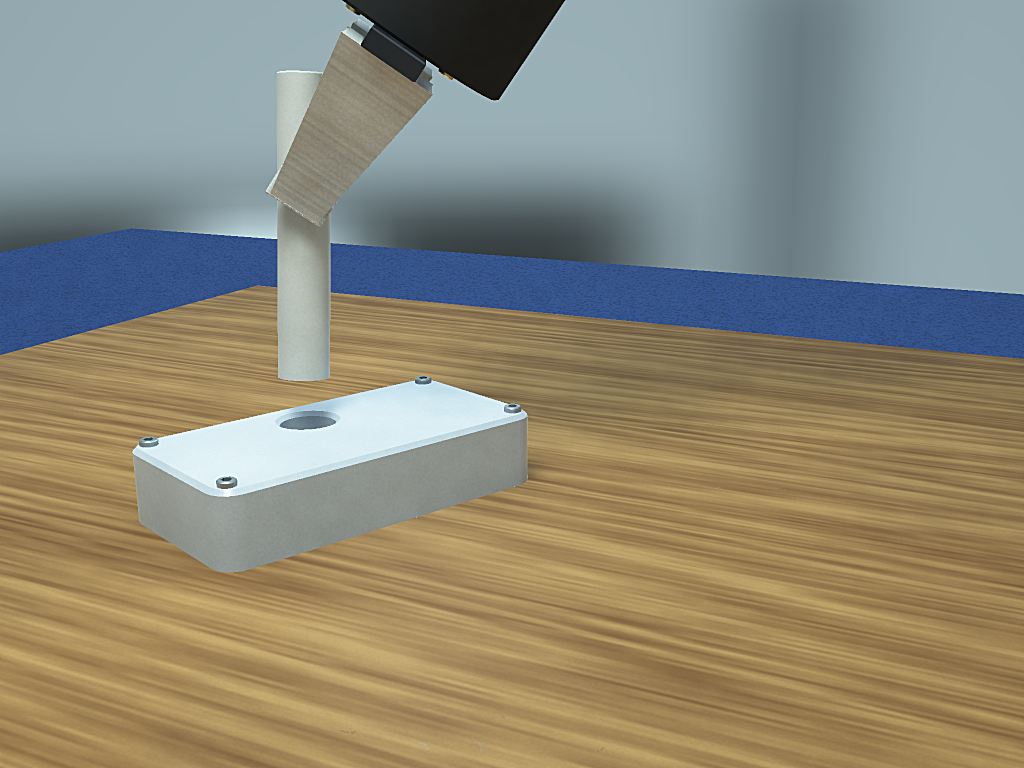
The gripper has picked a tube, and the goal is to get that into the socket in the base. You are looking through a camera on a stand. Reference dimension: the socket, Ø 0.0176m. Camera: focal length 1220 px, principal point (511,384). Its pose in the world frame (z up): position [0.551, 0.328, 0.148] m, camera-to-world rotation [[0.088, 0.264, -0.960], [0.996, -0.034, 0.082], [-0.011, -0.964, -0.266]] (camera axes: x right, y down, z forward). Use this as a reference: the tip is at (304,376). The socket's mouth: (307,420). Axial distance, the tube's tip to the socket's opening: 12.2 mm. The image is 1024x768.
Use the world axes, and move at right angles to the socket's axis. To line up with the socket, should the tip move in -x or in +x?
+x

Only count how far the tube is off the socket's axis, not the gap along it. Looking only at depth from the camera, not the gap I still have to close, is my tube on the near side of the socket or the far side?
It's on the far side.

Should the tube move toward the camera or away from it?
toward

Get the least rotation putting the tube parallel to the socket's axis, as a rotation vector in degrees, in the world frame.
[3, 6, 0]

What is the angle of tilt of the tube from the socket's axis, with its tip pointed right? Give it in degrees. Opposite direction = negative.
-3

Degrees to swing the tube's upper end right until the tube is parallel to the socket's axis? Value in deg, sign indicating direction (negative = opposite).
-3

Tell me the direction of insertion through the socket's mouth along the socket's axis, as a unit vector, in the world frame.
[0.00, 0.00, -1.00]

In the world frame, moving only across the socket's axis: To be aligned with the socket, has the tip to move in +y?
yes

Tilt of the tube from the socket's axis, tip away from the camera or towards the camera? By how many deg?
6° towards

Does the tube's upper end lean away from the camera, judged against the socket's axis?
yes

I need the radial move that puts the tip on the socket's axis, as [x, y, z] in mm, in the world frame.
[6.8, 0.9, 0.0]

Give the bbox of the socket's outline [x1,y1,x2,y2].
[279, 411, 335, 428]

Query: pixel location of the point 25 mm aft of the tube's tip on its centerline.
(304,297)

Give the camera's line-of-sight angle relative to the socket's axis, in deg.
73

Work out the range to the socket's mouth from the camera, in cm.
38.7 cm

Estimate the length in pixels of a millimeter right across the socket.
3.2

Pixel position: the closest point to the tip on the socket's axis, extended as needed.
(305,382)

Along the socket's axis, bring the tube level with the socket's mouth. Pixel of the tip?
(306,413)

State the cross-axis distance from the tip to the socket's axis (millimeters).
7

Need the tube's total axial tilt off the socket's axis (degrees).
6
